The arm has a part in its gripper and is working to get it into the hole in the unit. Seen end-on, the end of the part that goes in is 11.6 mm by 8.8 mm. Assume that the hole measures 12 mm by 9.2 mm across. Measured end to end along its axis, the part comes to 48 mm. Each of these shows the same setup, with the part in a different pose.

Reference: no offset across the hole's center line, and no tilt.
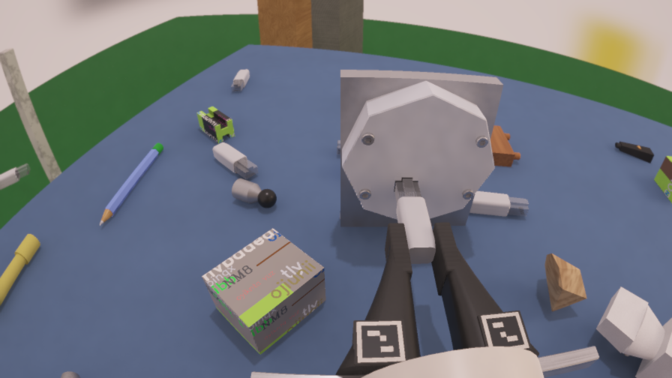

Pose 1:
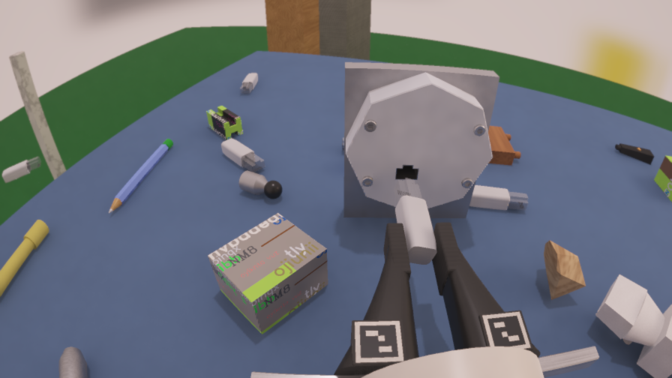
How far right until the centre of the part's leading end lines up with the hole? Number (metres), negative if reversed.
0.0019
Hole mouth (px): [406, 173]
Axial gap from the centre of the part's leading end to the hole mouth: 0.0101 m

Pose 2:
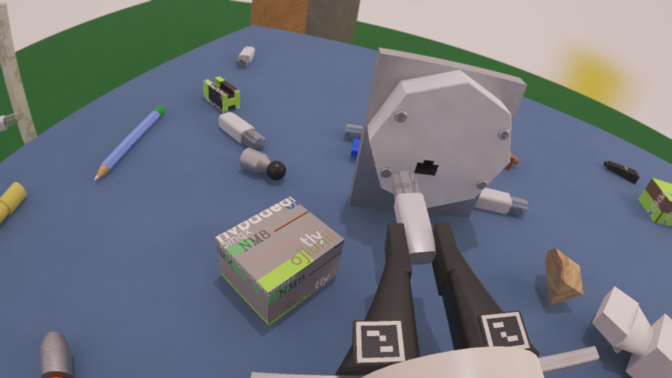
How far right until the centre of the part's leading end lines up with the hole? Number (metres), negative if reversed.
0.0132
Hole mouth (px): [426, 169]
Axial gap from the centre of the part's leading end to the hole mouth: 0.0088 m

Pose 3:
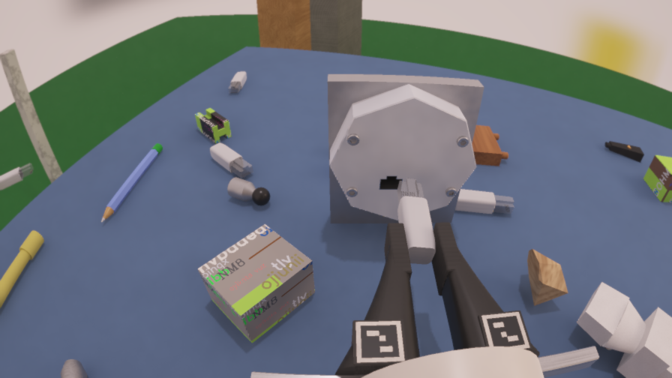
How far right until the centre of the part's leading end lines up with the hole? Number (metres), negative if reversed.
-0.0094
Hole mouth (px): [390, 184]
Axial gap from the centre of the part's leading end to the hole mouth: 0.0093 m

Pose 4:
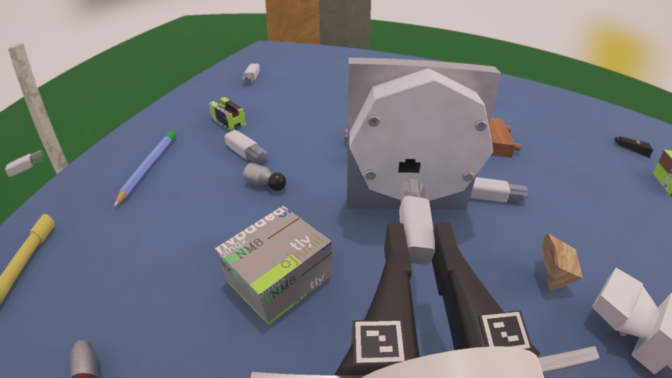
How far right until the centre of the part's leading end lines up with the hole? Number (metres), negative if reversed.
0.0009
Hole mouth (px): [409, 167]
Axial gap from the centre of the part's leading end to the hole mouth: 0.0157 m

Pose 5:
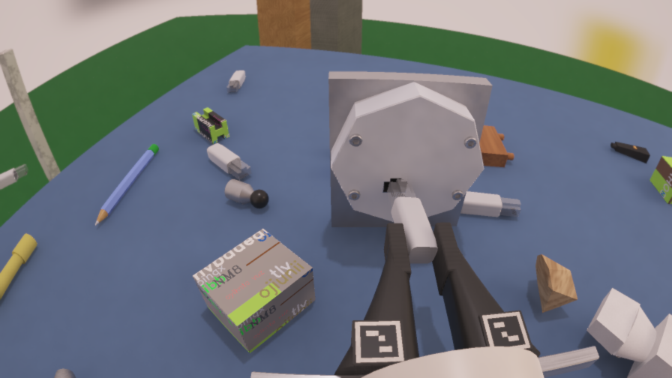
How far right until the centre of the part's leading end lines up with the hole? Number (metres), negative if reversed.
-0.0020
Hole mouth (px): [394, 187]
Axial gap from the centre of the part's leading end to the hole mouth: 0.0013 m

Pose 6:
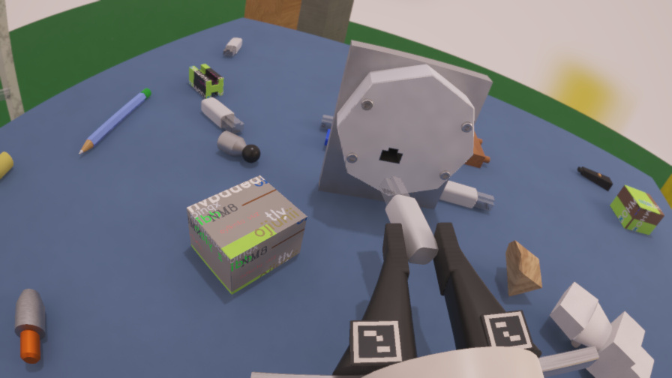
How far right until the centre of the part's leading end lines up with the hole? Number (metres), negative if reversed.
0.0028
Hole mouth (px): [390, 156]
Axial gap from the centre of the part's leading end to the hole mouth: 0.0233 m

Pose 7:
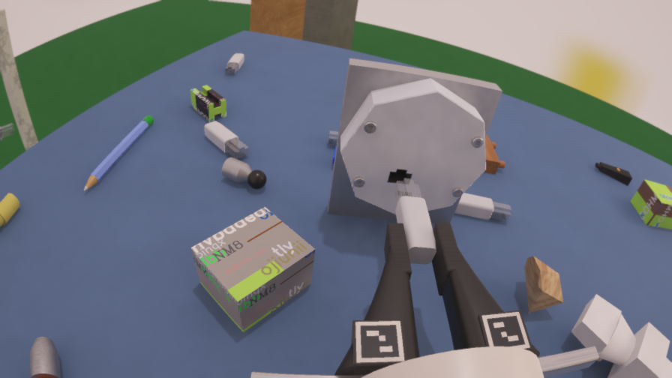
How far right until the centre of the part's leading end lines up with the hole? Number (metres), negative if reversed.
-0.0024
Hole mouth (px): [399, 178]
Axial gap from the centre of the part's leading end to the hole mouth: 0.0073 m
